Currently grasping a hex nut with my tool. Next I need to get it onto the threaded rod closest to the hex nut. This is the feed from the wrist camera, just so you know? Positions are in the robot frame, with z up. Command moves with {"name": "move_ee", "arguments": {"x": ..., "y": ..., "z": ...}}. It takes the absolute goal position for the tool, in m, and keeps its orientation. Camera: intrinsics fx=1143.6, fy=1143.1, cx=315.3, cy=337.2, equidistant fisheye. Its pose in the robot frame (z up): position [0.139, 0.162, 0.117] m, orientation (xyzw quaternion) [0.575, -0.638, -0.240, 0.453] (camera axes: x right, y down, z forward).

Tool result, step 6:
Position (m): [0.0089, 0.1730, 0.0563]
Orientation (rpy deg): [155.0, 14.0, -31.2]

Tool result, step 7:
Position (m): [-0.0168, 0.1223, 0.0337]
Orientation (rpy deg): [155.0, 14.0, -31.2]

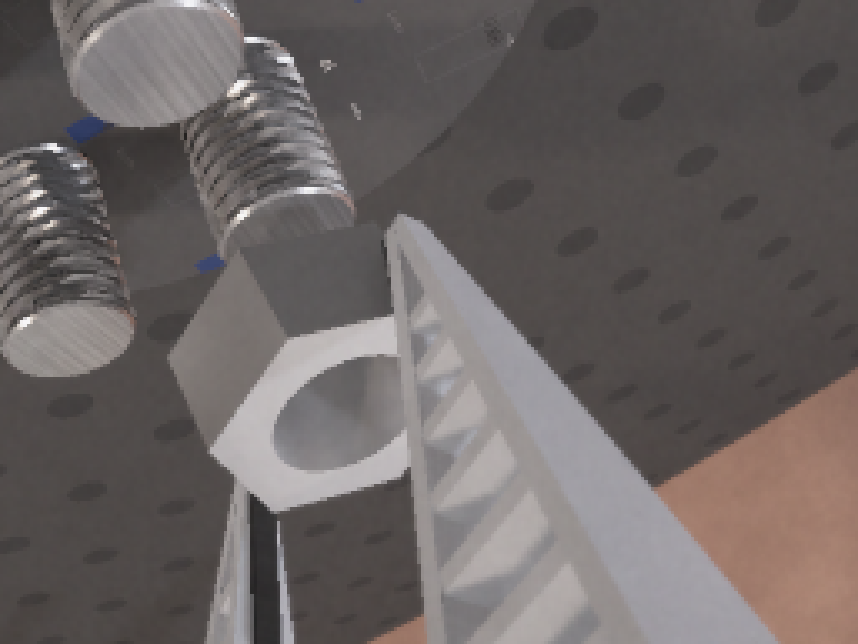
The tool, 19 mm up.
{"name": "move_ee", "arguments": {"x": -0.0168, "y": 0.1223, "z": 0.0527}}
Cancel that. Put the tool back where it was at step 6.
{"name": "move_ee", "arguments": {"x": 0.0089, "y": 0.1730, "z": 0.0563}}
